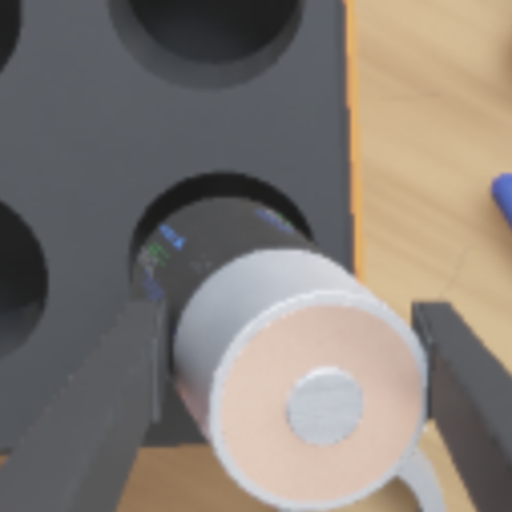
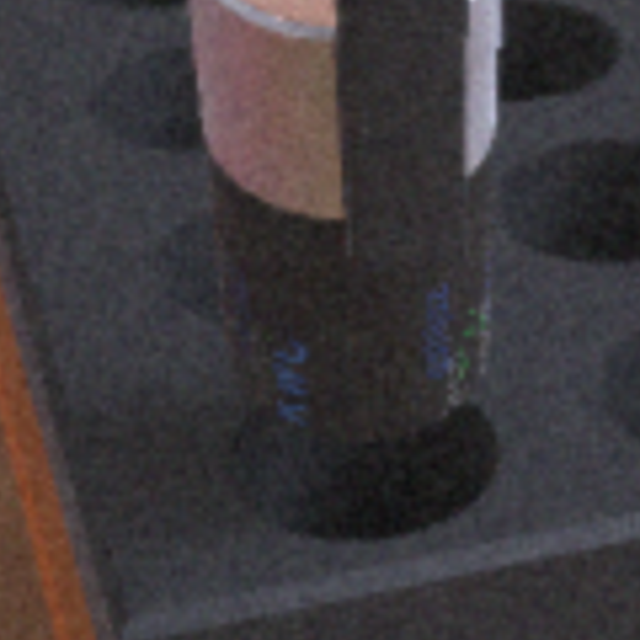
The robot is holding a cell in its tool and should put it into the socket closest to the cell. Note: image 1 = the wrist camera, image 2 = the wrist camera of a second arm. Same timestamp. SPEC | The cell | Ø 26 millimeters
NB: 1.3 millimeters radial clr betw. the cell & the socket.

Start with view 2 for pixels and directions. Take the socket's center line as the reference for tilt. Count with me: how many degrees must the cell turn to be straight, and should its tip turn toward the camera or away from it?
14.6 degrees, toward the camera.
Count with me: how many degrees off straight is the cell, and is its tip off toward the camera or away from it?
14.6 degrees, away from the camera.
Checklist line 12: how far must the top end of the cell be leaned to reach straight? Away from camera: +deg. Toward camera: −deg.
14.6°
